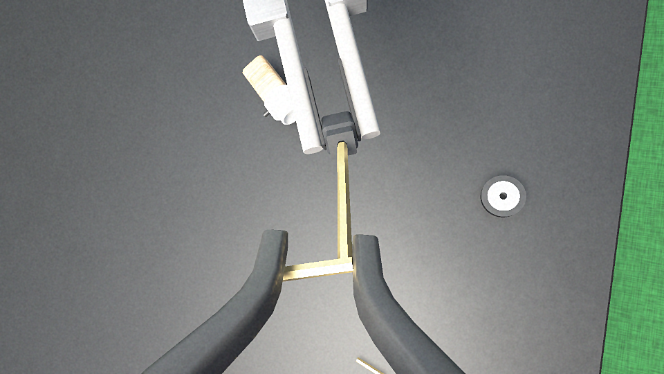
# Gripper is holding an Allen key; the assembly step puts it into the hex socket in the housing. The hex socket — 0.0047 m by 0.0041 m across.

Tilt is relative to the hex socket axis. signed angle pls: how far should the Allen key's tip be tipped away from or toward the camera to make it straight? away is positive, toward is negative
+4.7°
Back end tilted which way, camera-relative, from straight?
Away from the camera.
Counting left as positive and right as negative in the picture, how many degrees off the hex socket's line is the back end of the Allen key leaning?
5.0°
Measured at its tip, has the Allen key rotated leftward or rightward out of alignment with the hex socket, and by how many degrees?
Rightward, 5.0°
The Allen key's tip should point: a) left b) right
a
